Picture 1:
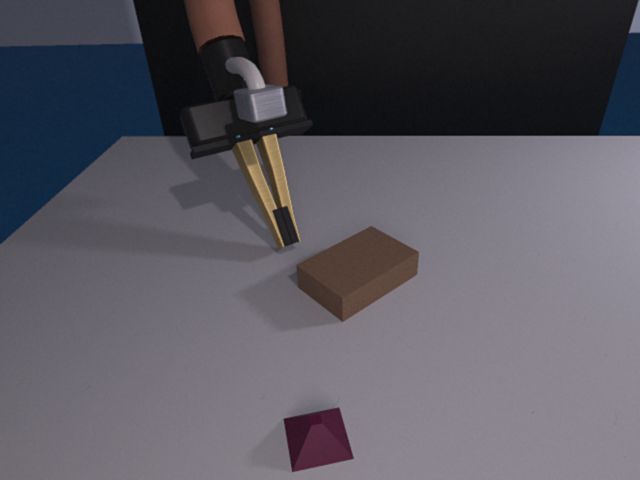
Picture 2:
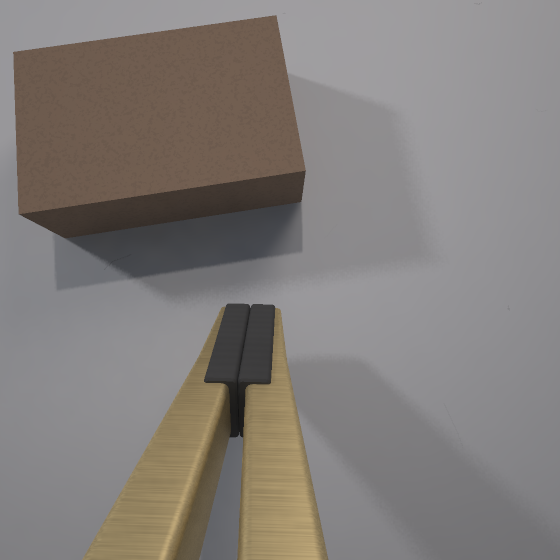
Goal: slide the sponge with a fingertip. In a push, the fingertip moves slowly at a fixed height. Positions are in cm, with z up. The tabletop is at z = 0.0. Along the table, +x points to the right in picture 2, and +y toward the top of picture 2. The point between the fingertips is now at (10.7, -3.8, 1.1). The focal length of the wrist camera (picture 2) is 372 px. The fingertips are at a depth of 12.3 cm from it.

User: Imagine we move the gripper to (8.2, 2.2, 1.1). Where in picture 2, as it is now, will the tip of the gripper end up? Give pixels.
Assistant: (181, 161)

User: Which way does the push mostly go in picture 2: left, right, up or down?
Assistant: up

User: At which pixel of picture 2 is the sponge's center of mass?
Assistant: (166, 131)

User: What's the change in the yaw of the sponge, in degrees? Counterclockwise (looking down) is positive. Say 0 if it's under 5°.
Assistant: 0

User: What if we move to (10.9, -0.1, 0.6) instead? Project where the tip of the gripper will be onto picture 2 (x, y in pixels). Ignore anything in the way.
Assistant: (256, 225)

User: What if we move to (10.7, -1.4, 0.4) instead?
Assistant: (253, 260)

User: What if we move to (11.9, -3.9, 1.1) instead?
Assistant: (284, 329)

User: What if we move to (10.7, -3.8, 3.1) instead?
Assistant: (245, 324)
